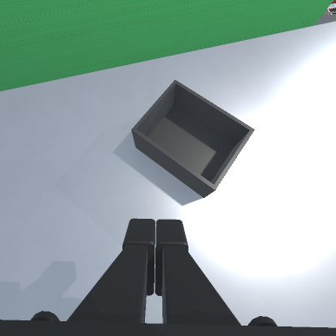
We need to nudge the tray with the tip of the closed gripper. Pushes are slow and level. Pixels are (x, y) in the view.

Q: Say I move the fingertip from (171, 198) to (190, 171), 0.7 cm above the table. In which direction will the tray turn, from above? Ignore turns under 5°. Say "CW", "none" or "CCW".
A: CCW
